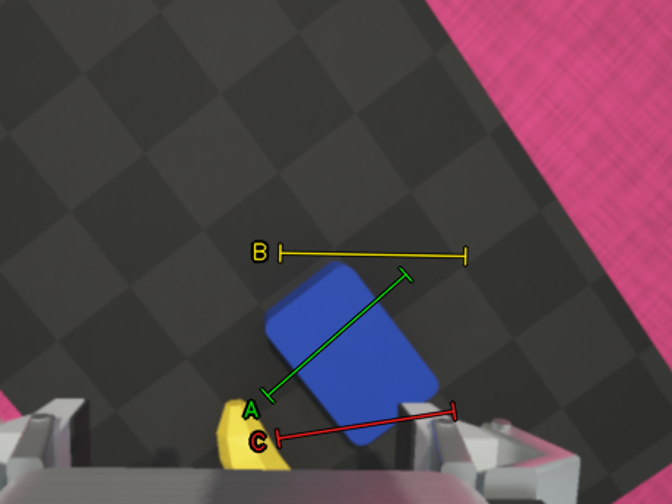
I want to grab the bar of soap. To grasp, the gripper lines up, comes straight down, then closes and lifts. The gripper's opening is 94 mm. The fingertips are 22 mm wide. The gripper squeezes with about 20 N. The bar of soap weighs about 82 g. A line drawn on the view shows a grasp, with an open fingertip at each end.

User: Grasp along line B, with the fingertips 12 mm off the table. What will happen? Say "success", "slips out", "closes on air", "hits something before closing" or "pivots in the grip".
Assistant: slips out
